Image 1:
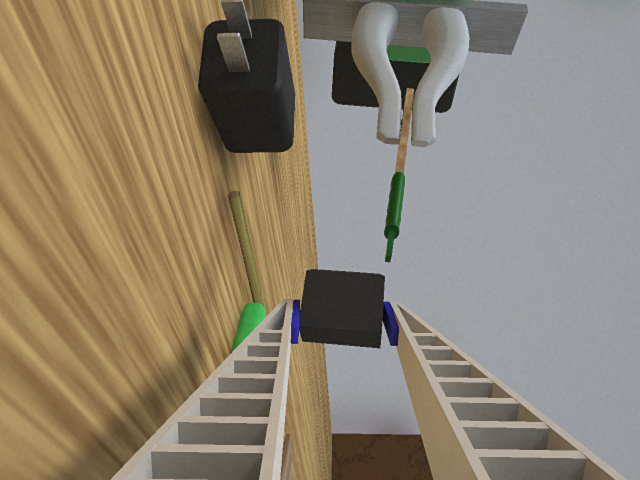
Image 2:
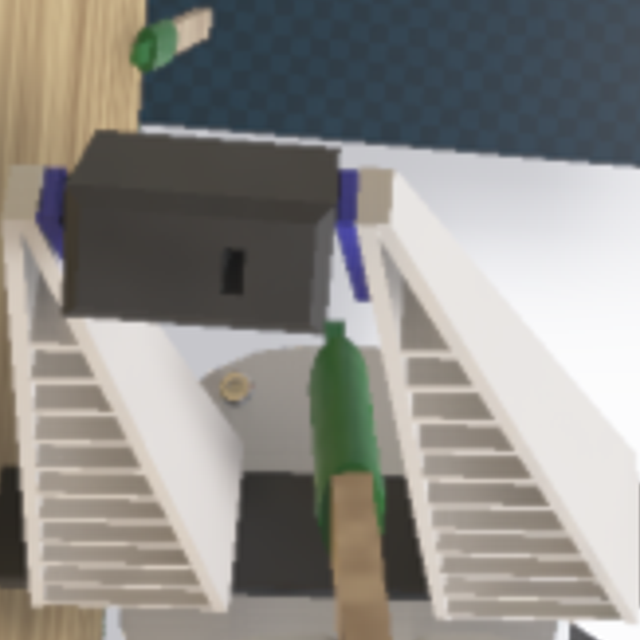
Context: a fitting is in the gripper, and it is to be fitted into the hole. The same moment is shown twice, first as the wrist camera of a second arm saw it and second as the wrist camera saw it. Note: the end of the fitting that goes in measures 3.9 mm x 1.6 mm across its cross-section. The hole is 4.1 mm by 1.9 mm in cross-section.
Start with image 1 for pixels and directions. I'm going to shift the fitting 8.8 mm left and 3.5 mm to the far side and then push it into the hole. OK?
No. Swing the fitting's tail end 4° left, pivoting on its tip. Turn it 4° clockwise, as seen from its tail end. Then make that move, and push it straight in.

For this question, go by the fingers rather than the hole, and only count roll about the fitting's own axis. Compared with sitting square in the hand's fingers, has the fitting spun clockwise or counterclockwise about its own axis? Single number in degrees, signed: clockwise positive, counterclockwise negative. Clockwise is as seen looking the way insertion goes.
0

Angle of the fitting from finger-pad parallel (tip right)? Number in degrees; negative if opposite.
-4
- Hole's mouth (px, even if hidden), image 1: (356, 278)
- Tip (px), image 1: (388, 259)
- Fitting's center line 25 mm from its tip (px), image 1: (396, 191)
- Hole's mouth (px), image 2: (232, 271)
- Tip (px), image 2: (334, 341)
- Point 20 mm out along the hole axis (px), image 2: (211, 365)
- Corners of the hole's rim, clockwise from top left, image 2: (223, 247), (245, 249), (242, 295), (220, 294)
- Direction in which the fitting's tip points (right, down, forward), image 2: [-0.08, -0.26, 0.96]
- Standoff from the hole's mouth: 5.5 mm
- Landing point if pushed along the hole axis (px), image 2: (335, 316)
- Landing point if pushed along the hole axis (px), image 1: (387, 275)

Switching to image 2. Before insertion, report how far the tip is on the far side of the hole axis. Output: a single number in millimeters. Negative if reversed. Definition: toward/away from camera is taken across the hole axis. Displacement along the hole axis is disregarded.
2.7
